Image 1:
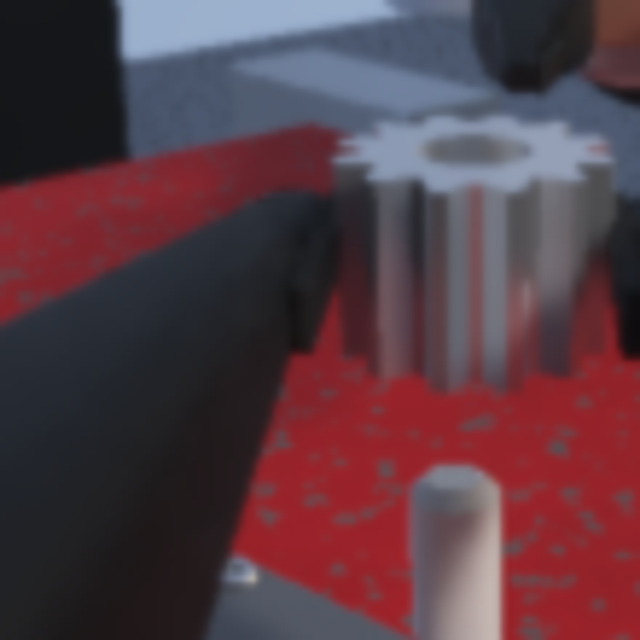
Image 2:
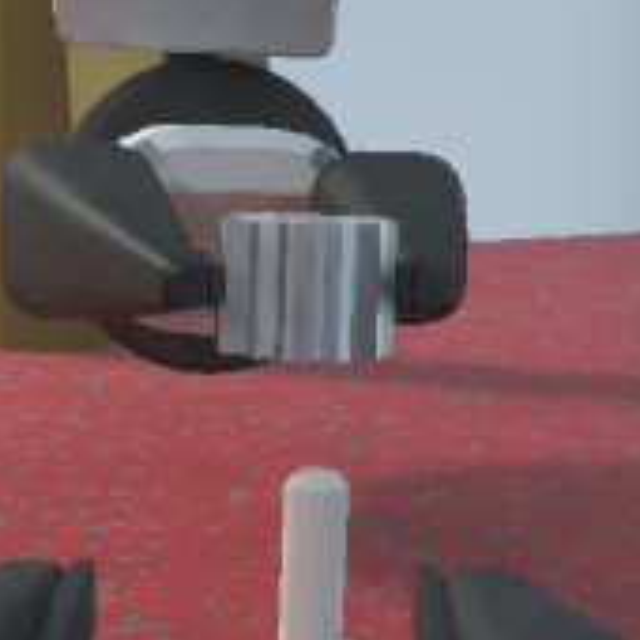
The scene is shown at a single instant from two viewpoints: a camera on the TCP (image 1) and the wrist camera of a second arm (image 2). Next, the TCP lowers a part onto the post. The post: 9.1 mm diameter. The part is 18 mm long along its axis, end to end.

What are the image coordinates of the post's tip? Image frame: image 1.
(453, 476)
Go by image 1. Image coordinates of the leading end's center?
(473, 338)
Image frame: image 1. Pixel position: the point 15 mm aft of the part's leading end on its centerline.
(473, 184)
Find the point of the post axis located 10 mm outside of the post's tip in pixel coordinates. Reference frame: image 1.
(452, 385)
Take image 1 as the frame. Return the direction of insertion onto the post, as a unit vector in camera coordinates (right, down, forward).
[0.00, 0.95, 0.31]
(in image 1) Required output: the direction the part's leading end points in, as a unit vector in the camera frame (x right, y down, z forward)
[-0.01, 0.95, 0.32]
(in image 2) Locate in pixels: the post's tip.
(317, 472)
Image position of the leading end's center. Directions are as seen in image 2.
(303, 350)
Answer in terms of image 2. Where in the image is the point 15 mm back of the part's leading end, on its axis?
(306, 241)
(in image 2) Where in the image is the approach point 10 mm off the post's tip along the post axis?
(320, 401)
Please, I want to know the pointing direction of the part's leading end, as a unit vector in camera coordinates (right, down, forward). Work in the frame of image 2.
[-0.03, 0.97, 0.25]
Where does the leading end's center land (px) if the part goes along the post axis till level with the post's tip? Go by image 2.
(298, 466)
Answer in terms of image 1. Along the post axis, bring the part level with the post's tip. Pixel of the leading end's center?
(475, 495)
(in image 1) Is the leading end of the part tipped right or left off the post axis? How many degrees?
Left, 1°
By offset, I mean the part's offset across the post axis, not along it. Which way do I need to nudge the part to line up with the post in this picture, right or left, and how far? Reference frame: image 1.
Left, 2.1 mm
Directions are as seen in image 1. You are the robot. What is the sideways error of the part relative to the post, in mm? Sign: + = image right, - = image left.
+2.1 mm
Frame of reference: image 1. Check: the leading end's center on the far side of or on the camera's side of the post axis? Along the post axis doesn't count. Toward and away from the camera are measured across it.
Camera's side
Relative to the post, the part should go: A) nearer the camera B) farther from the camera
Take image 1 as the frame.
B
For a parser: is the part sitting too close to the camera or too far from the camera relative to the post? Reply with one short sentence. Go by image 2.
It is too far from the camera.
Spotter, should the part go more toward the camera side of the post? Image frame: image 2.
Yes
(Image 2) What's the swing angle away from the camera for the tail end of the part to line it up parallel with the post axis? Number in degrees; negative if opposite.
-1
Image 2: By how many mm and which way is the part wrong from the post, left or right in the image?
2.8 mm left
